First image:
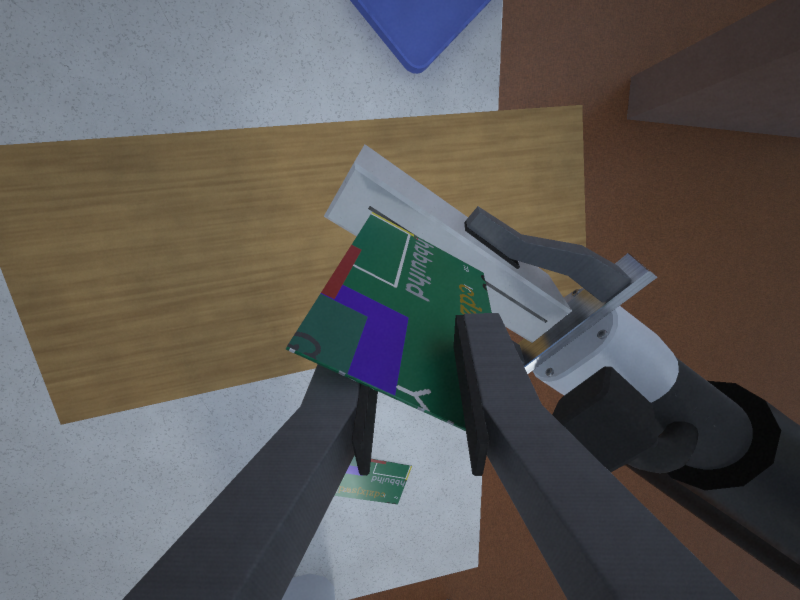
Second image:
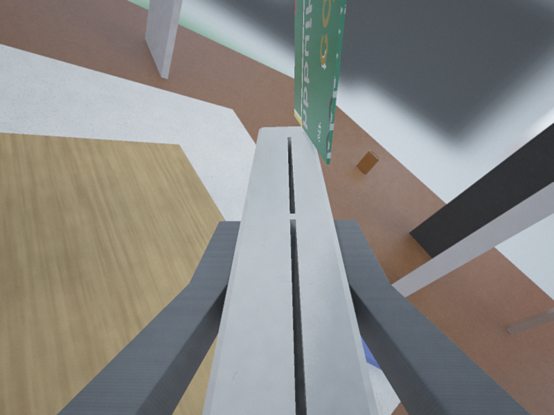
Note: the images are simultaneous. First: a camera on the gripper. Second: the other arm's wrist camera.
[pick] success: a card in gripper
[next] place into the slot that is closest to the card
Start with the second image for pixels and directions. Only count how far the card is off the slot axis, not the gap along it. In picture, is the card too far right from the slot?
Yes

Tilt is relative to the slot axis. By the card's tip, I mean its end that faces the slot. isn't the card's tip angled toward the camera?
yes
